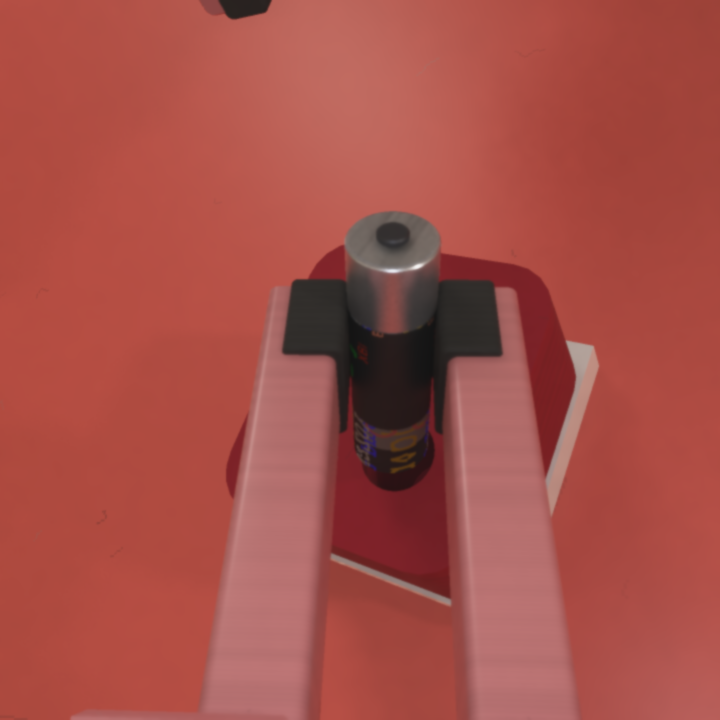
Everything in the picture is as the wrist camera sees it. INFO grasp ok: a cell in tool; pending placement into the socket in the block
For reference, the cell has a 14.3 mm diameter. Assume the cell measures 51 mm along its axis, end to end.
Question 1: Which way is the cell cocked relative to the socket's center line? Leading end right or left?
left
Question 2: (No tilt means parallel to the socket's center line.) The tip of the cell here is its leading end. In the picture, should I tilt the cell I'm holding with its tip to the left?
No
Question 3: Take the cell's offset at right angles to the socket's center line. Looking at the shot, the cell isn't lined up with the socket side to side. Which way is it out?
Right
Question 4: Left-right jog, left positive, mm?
1 mm
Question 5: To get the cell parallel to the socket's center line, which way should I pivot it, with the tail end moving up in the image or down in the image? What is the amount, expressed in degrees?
down, 17.0 degrees
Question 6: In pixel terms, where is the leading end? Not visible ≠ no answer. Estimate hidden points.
(390, 443)
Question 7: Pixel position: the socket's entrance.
(397, 453)
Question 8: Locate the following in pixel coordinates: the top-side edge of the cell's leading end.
(390, 415)
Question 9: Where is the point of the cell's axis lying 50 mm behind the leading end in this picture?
(392, 238)
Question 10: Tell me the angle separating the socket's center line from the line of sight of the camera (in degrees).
26.6 degrees
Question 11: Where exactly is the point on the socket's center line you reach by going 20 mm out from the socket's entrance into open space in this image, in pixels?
(360, 418)
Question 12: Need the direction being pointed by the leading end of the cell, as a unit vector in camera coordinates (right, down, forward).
[0.02, 0.68, 0.73]
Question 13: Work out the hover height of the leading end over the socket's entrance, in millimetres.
6 mm
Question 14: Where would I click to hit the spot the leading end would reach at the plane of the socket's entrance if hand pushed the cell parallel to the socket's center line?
(400, 453)
